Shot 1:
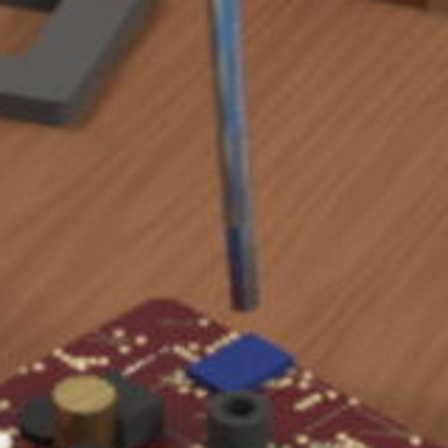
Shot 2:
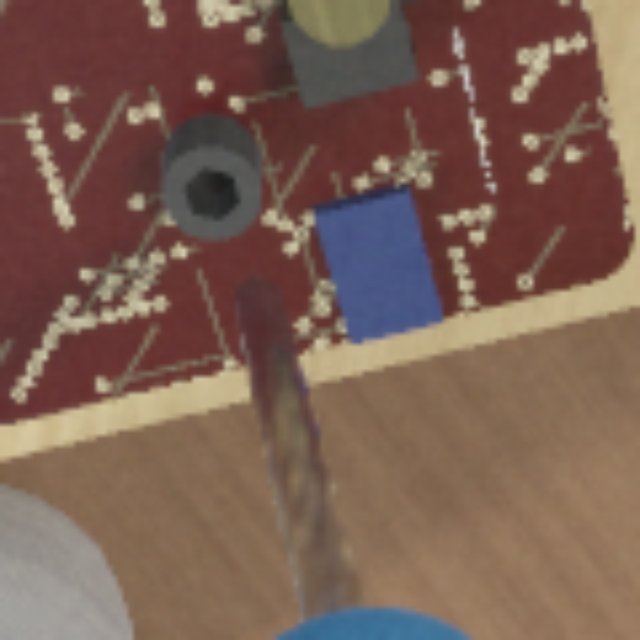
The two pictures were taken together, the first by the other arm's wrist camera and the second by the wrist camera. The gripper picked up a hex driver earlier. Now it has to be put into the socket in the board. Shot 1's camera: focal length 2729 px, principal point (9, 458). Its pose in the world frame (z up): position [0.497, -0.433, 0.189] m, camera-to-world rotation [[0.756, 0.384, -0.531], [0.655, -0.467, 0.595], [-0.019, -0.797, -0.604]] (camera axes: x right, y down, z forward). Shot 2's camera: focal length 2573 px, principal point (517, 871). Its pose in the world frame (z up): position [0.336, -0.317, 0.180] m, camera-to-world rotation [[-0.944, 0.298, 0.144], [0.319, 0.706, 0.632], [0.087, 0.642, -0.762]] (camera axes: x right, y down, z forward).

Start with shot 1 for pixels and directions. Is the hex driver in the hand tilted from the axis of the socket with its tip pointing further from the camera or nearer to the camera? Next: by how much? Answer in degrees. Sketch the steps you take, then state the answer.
Tip at (244, 306)
30 mm back along its center line: (225, 34)
If it were straight, that would be at (255, 41)
The difference has a component of 8.0 px further from the camera
At about 5.1 px/mm, that's 8.0 / 5.1 = 1.6 mm
Its rear end leans asin(1.6 / 30) = 3° that way, so its tip points nearer to the camera
=> 3 degrees nearer
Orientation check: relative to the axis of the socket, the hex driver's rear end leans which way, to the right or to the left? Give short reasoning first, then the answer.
Tip at (244, 306)
30 mm back along its center line: (225, 34)
If it were straight, that would be at (255, 41)
The difference has a component of 30.4 px to the left
At about 10.63 px/mm, that's 30.4 / 10.63 = 2.9 mm
Its rear end leans asin(2.9 / 30) = 6° that way, so its tip points to the right
=> left
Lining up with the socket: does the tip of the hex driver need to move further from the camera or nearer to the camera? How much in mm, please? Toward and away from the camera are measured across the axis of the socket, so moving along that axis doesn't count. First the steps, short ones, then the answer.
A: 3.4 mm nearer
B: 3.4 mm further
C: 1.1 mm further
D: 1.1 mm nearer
Shot 1: tip at (244, 306), socket at (239, 407)
Shot 2: tip at (257, 298), socket at (212, 194)
Let g be the gap along the axis, d the offset away from shot 1's camera, and s the offset to the right in shot 1
s ≈ 0.2 mm
In shot 1 it looks 10.2 mm out along the axis: 0.81 g + 0.59 d = 10.2
In shot 2 it looks 2.8 mm across the axis (right is positive): 0.86 d - 0.51 s = 2.8
Solving: g = 10.1 mm, d = 3.4 mm
=> A
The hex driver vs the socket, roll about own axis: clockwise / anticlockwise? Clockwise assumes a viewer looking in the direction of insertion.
clockwise
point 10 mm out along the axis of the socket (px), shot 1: (242, 326)
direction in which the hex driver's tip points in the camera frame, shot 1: [0.11, 0.83, 0.55]
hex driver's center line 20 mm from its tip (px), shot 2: (294, 452)
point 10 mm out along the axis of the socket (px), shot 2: (211, 267)
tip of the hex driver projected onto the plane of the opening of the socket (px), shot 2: (255, 223)
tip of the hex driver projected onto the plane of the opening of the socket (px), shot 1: (241, 388)
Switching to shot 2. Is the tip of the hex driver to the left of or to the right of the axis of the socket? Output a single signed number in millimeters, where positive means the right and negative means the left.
2.8
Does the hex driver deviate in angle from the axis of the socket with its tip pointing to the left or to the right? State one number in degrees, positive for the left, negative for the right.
5
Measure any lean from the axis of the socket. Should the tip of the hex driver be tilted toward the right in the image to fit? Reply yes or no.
yes
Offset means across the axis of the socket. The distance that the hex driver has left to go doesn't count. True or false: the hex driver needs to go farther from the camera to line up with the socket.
False
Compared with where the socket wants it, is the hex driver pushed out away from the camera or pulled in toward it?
Pushed out
